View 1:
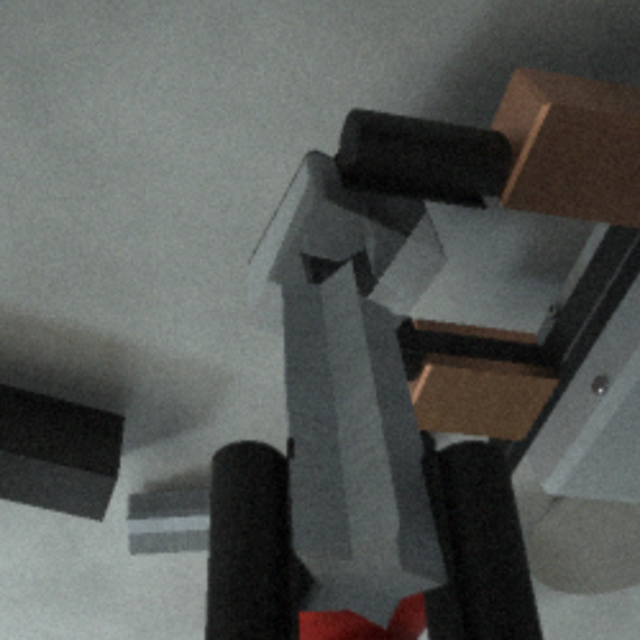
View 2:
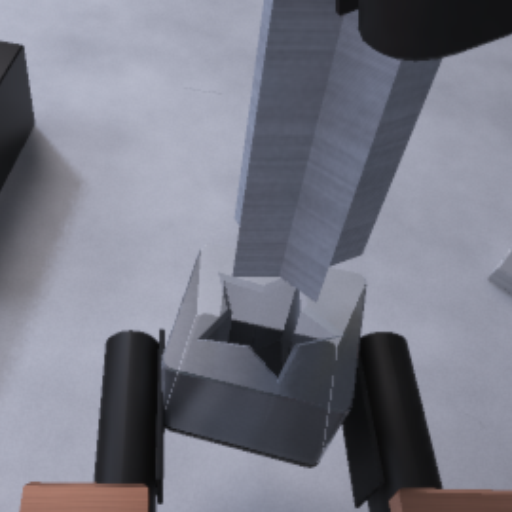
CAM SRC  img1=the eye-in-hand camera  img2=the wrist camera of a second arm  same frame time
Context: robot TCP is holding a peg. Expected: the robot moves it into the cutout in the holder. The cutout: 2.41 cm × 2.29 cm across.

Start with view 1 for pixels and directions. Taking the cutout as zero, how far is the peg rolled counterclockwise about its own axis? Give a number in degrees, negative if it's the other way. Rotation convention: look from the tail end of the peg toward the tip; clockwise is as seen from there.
11
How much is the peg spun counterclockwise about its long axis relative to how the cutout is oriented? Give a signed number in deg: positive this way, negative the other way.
11
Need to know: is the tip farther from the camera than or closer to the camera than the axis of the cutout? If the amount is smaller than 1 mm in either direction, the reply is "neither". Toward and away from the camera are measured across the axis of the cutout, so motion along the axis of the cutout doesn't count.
Closer
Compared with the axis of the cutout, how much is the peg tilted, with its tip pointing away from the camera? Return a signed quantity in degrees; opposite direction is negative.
1
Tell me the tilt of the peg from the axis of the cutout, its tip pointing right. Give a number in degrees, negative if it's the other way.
1
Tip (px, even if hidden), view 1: (329, 309)
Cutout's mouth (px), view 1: (344, 291)
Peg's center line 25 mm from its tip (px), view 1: (339, 381)
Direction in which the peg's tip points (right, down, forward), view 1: [0.05, -0.69, 0.72]
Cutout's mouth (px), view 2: (268, 317)
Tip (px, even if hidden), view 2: (289, 253)
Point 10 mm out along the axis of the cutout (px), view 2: (277, 283)
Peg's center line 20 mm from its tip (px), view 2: (314, 156)
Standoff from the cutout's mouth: 12 mm
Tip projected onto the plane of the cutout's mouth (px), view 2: (278, 297)
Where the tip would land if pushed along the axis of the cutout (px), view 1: (325, 279)
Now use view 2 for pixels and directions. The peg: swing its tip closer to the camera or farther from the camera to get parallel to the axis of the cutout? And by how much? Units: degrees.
1 deg farther
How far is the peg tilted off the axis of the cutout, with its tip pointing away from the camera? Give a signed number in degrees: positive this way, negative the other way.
-1
